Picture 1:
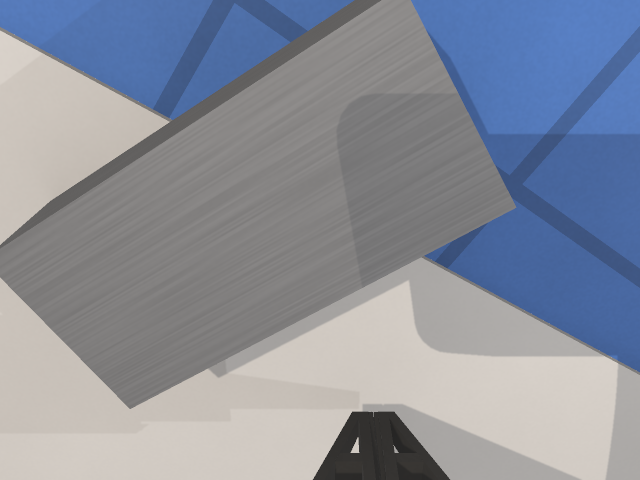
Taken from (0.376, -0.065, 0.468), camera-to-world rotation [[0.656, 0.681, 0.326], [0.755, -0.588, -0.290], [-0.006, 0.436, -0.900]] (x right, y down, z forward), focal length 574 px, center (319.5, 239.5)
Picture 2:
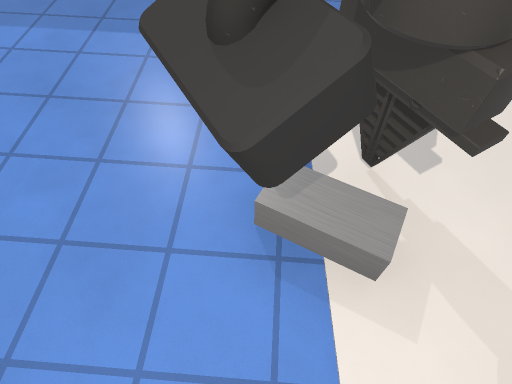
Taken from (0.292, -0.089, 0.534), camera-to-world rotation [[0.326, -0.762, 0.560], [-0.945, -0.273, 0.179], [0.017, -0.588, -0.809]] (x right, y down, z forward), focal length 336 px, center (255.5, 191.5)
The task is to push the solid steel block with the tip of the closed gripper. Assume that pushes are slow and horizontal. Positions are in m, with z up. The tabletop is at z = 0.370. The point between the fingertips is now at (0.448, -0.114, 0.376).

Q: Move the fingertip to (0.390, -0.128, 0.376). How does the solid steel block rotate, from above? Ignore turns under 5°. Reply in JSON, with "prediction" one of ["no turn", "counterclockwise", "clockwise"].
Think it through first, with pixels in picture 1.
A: The push goes from (372, 420) to (114, 274).
In picture 1, it goes mostly left.
The center of mass is at (252, 203). Projected to the push's height, it's at (255, 190).
The push's line passes below the center of mass.
Pushing left, below the center of mass, turns it clockwise.
Answer: {"prediction": "clockwise"}
